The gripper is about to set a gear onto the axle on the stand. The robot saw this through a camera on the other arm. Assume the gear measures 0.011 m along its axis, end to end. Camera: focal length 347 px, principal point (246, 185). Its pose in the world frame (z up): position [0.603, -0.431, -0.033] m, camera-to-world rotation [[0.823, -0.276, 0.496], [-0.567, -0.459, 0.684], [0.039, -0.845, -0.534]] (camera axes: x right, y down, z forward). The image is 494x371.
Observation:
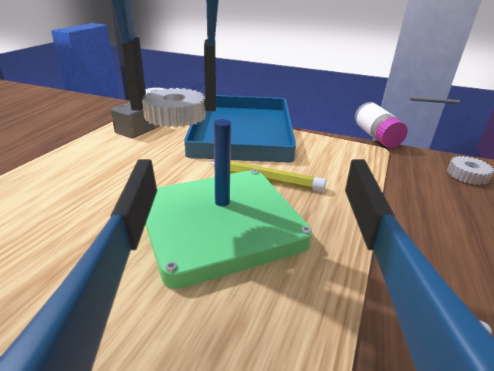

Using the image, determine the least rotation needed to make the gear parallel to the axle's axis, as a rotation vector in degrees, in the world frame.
[0, 0, 0]
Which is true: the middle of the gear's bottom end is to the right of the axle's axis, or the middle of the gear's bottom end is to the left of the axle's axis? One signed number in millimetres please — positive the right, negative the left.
-26.9
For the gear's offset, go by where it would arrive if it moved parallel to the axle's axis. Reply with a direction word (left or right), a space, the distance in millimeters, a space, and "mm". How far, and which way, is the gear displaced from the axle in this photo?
left 26.9 mm
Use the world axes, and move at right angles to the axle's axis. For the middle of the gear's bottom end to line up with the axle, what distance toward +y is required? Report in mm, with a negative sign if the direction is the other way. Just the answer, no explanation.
-4.5
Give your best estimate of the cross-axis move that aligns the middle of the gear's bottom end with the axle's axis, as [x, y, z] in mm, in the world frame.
[27.9, -4.5, 0.0]
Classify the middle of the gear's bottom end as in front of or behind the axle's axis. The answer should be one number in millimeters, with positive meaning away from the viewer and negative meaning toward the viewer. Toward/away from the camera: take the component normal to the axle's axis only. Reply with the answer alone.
-8.8
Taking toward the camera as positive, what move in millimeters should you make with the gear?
-8.8 mm
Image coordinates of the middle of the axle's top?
(222, 122)
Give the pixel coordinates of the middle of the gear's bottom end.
(175, 115)
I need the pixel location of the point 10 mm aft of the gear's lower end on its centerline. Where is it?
(174, 98)
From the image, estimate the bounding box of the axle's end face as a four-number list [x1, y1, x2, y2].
[213, 119, 231, 125]
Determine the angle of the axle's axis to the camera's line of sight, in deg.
68°
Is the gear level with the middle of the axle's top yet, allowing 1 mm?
No
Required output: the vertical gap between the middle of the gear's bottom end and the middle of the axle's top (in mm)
8.0 mm
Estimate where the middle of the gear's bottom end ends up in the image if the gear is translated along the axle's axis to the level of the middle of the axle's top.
(176, 128)
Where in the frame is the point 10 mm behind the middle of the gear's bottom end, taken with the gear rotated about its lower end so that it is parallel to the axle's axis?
(174, 98)
